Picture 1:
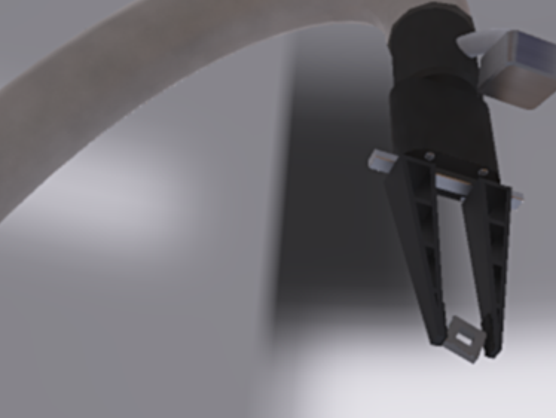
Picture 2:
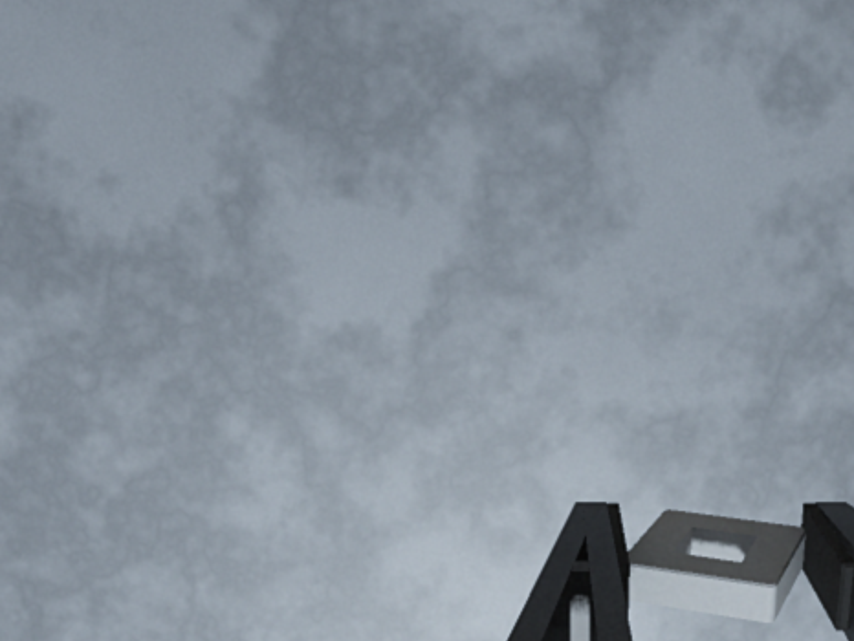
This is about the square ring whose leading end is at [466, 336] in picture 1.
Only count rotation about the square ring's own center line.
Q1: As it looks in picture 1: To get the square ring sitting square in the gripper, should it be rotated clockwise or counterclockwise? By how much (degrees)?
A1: Counterclockwise, 23 degrees
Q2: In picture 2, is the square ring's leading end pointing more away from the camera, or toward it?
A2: Toward
